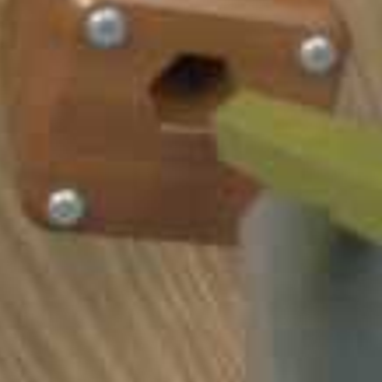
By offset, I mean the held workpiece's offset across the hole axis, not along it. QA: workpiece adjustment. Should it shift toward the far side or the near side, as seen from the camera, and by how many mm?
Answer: Near side, 3.7 mm
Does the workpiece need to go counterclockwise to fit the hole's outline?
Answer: Yes
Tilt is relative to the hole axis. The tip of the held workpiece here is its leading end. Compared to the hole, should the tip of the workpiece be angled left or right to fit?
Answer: Right.
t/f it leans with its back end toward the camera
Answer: true
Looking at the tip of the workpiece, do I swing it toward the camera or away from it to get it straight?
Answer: Toward
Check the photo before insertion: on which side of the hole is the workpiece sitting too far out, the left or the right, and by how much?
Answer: The right, 4.8 mm
